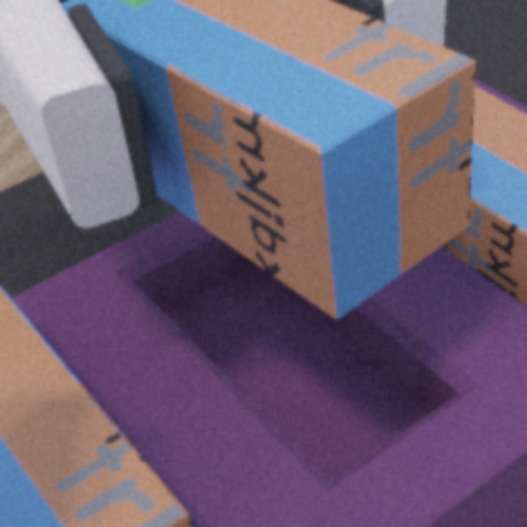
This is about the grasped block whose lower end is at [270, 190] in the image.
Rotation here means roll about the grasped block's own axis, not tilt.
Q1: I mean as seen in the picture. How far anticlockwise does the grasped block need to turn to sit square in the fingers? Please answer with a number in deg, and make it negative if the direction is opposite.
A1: -17.1

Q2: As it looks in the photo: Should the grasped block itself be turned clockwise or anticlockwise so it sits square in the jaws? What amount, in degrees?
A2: Clockwise, 17.1°

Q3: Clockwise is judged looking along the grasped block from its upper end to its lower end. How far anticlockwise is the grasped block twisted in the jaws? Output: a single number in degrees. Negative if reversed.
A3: +17.1
